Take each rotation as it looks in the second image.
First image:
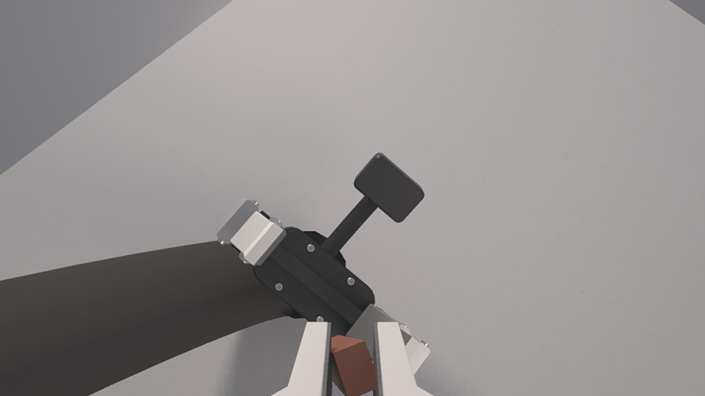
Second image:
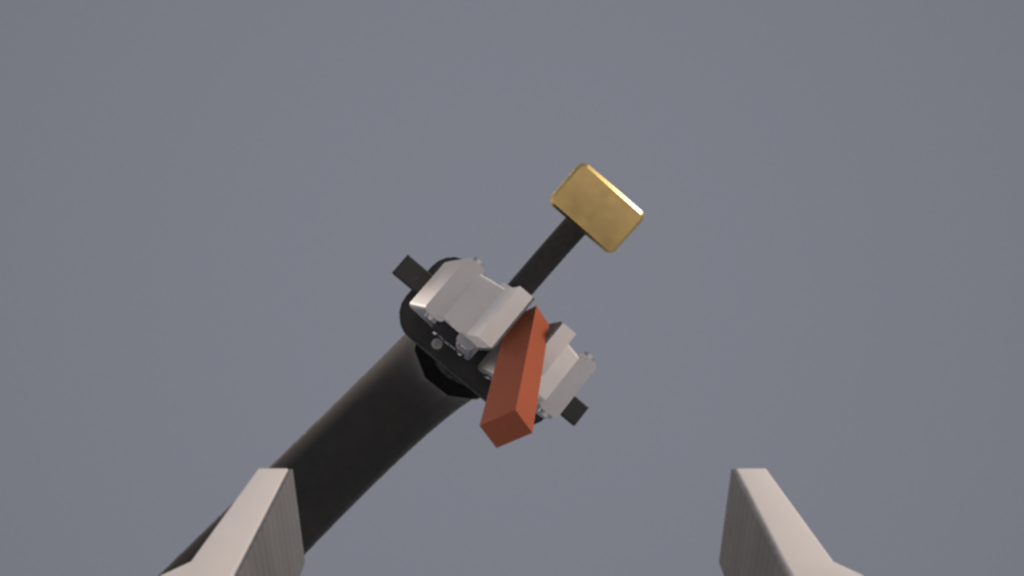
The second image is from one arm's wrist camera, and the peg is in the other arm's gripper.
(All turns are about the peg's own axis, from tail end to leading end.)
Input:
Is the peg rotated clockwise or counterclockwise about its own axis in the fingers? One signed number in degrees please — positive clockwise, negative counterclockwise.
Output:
20
